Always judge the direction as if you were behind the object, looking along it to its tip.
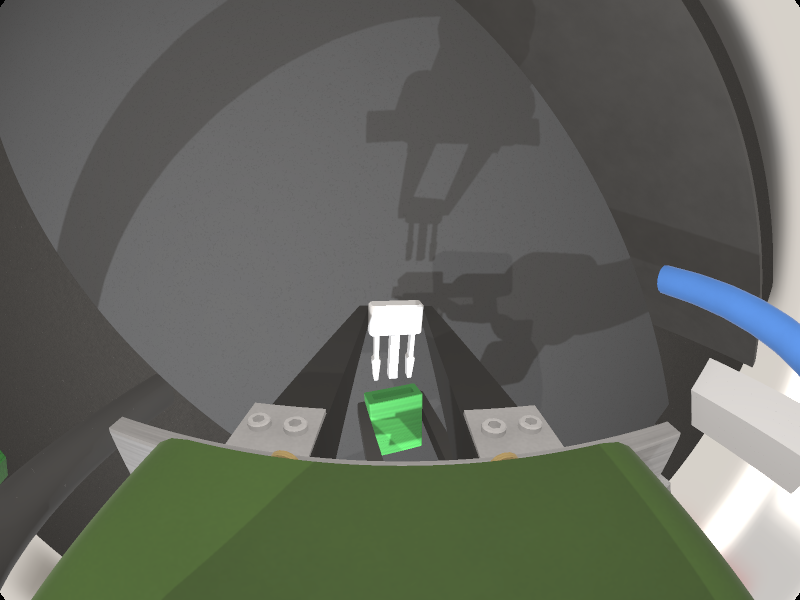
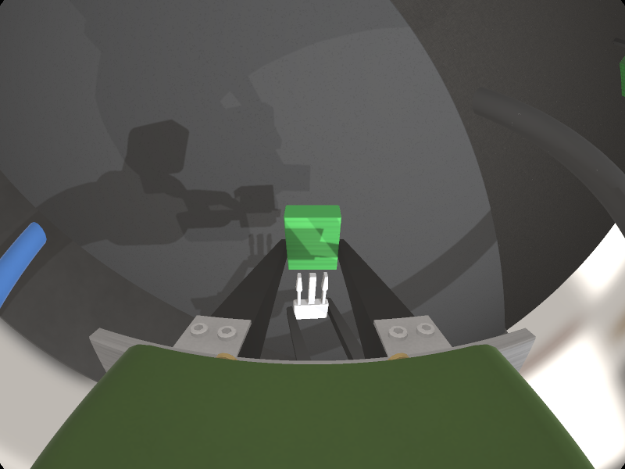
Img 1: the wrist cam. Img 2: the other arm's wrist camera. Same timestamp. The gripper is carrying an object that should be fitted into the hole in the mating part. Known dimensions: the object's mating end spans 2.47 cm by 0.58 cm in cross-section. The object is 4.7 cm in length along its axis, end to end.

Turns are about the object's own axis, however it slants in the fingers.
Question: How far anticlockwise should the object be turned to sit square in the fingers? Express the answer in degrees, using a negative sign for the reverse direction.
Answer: -12.6

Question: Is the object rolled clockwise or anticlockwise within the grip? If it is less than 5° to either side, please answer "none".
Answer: Anticlockwise

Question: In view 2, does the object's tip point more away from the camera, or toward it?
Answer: Toward

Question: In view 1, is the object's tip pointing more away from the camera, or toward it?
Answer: Away
